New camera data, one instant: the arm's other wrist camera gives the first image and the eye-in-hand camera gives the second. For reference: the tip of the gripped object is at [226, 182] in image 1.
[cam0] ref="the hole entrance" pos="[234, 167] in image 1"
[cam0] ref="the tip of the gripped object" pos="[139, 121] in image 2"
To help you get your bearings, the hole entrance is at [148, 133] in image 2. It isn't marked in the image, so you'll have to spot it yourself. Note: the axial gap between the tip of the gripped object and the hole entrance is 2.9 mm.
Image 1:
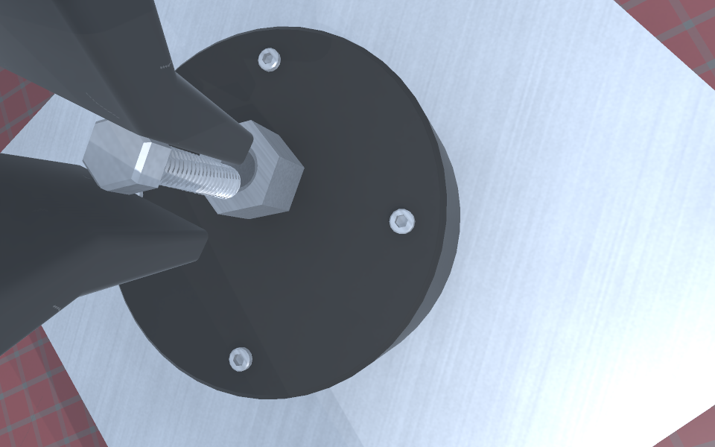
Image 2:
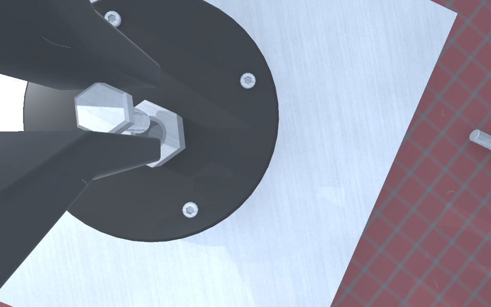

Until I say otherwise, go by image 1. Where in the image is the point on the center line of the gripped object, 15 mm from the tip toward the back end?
[170, 167]

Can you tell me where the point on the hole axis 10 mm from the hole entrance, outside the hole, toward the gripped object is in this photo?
[201, 155]

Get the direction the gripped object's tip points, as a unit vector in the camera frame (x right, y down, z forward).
[0.29, 0.08, 0.95]

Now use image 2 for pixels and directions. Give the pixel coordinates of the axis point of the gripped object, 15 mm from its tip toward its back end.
[120, 115]

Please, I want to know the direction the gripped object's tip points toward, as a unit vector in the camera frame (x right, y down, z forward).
[-0.05, 0.00, 1.00]

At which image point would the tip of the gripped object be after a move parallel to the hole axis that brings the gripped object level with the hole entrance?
[141, 122]

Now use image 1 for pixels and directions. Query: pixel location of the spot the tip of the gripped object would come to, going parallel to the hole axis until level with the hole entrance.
[235, 185]

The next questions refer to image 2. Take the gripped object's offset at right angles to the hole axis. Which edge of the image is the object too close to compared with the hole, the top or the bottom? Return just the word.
top

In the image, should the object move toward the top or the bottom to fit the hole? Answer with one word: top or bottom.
bottom

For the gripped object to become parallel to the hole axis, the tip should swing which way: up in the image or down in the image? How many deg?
0 deg

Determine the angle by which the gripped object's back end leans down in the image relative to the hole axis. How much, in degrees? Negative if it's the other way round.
0

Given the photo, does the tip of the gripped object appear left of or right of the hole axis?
Left
